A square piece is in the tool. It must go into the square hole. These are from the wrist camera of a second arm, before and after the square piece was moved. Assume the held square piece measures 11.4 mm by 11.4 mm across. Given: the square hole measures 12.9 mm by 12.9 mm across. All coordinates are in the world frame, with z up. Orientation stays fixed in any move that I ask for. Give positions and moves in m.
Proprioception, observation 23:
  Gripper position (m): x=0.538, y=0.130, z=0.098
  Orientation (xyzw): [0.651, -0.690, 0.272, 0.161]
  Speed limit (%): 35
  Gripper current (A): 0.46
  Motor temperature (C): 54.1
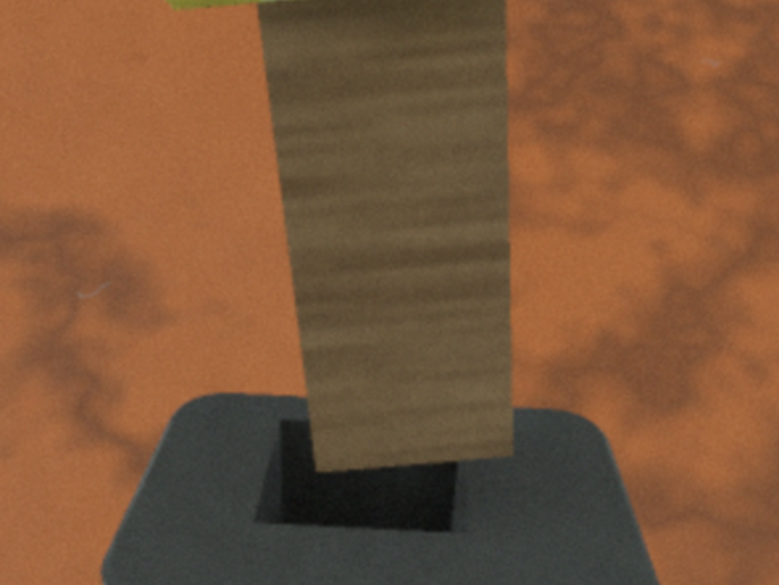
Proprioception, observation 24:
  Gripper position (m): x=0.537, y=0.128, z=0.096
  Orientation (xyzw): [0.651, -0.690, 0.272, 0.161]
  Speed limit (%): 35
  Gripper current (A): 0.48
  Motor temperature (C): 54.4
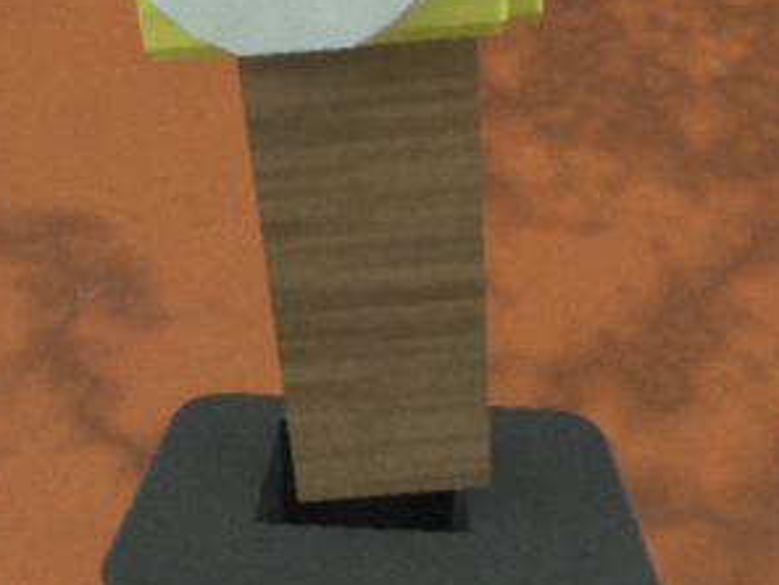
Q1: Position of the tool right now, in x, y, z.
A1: x=0.537, y=0.128, z=0.096
